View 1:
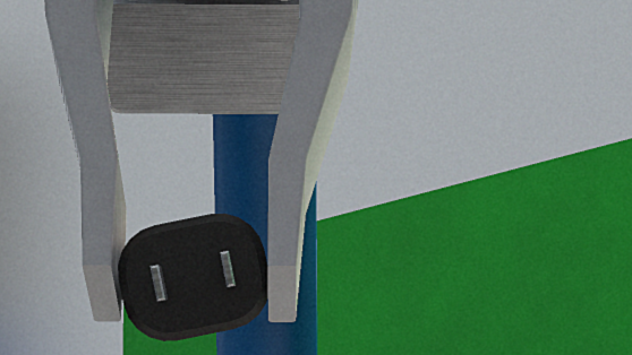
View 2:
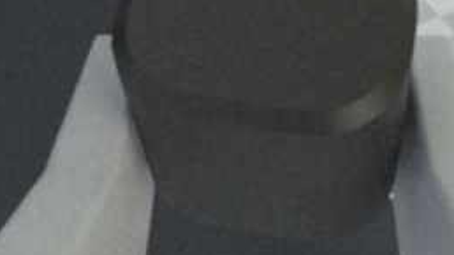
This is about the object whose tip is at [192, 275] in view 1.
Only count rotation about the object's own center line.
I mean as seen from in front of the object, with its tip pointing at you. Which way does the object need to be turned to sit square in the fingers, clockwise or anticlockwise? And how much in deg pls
Clockwise, 12°
